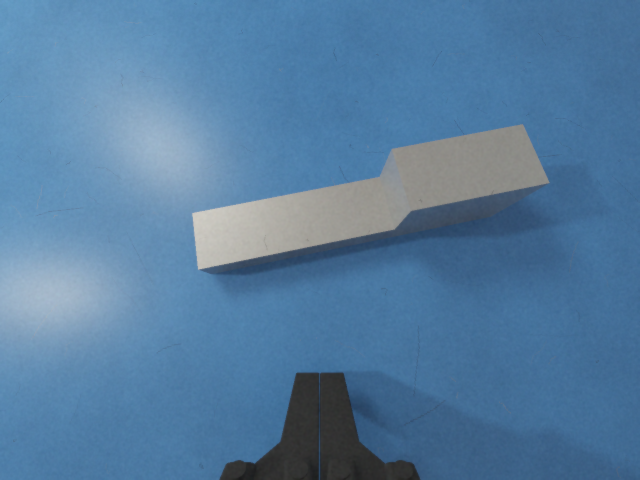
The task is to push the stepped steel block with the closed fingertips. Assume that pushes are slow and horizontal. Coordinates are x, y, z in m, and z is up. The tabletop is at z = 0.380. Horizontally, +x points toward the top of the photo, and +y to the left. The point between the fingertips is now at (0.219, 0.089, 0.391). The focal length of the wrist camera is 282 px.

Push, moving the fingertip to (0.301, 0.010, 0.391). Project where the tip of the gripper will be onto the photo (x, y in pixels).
(489, 187)

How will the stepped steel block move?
It slides, and turns counterclockwise by about 10° (seen from above).

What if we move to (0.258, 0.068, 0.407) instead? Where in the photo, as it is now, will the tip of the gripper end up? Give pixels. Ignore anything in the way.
(374, 276)

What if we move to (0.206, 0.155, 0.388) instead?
(147, 416)

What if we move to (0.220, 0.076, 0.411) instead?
(358, 394)

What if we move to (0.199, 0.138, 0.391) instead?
(187, 440)

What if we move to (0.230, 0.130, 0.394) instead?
(211, 353)
